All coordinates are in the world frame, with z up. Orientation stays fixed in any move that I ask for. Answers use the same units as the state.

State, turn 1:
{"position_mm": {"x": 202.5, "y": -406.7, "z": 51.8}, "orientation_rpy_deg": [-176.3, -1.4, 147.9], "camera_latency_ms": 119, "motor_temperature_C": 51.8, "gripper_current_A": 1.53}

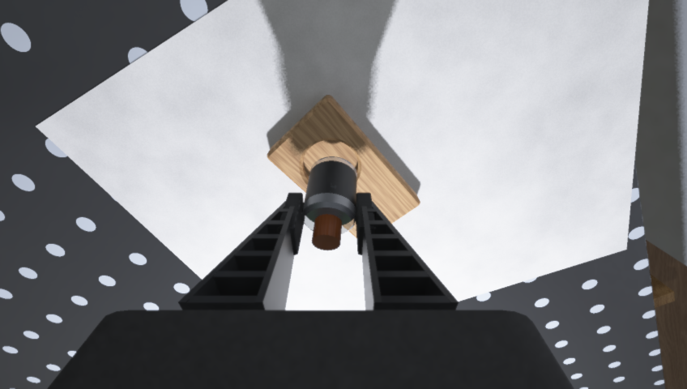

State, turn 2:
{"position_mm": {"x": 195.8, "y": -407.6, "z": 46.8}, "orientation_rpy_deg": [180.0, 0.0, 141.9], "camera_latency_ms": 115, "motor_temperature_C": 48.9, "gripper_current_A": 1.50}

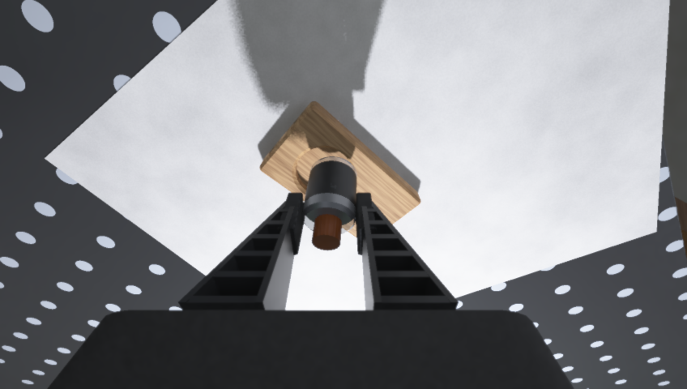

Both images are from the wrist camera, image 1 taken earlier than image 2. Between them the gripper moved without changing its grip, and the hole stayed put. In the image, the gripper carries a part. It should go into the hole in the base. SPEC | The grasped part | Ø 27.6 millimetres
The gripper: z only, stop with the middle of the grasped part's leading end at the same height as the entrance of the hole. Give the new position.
{"x": 195.8, "y": -407.6, "z": 36.4}
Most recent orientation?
[180.0, 0.0, 141.9]
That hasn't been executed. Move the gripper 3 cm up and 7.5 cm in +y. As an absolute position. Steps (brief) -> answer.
Now at {"x": 195.8, "y": -407.6, "z": 46.8}
Move by {"x": 0.0, "y": 75.0, "z": 30.0}
x: 195.8 + 0.0 = 195.8
y: -407.6 + 75.0 = -332.6
z: 46.8 + 30.0 = 76.8
Final answer: {"x": 195.8, "y": -332.6, "z": 76.8}
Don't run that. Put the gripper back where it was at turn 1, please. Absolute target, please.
{"x": 202.5, "y": -406.7, "z": 51.8}
